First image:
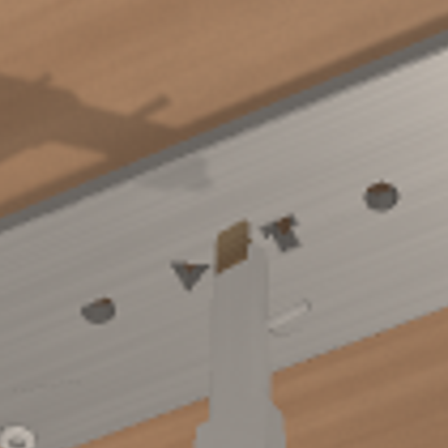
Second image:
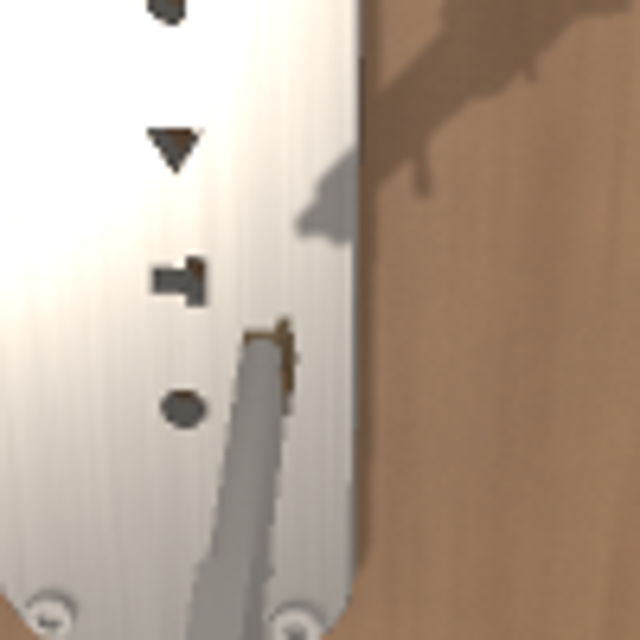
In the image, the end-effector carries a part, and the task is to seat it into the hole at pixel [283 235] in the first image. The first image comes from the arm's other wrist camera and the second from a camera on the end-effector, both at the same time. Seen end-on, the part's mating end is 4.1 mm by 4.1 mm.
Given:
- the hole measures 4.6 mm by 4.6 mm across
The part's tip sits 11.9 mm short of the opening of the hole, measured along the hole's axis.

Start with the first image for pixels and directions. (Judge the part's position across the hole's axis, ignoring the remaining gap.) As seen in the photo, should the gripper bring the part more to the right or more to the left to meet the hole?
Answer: It should bring it more to the right.
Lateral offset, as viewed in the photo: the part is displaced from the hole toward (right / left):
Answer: Left
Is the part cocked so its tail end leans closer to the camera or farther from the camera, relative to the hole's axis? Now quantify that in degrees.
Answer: 0°
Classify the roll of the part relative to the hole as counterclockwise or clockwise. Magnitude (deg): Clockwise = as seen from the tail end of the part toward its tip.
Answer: Hard to tell from this view: somewhere between 21° clockwise and 12° counterclockwise. A closer look or another angle would help.
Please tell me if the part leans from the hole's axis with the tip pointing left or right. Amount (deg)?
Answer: 0°
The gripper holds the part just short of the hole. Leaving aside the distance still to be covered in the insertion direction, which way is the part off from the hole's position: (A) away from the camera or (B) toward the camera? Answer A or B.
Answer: B
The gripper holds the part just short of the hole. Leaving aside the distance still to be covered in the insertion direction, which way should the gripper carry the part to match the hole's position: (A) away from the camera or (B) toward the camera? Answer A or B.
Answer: A
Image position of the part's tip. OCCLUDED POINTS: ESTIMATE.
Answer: (240, 237)
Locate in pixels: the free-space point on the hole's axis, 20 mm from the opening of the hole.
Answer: (287, 327)
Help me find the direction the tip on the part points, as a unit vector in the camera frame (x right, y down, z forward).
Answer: [0.01, -0.56, 0.83]
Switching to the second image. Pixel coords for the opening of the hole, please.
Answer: (179, 281)
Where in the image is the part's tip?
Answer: (269, 338)
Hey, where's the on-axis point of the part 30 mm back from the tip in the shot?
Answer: (239, 562)
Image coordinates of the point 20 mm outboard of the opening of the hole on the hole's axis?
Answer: (151, 408)
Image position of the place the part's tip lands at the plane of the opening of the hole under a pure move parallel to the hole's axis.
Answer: (279, 266)
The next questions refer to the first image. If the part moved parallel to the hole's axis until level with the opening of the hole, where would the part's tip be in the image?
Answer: (240, 187)
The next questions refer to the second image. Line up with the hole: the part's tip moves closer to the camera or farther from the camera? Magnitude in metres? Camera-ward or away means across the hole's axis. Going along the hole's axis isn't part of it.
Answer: farther, 0.0034 m
